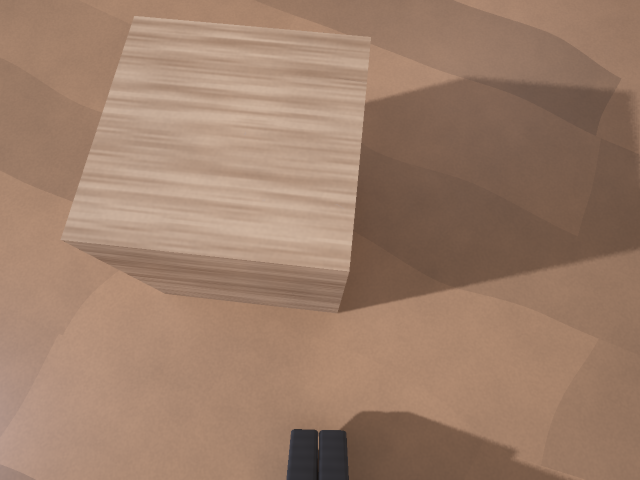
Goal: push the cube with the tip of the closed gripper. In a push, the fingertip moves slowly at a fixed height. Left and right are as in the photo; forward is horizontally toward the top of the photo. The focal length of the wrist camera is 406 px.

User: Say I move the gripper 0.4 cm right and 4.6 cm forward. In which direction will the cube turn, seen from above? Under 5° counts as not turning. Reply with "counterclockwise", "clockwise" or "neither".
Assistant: counterclockwise

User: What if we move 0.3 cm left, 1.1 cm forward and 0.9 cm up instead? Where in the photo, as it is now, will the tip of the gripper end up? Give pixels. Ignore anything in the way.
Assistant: (306, 408)
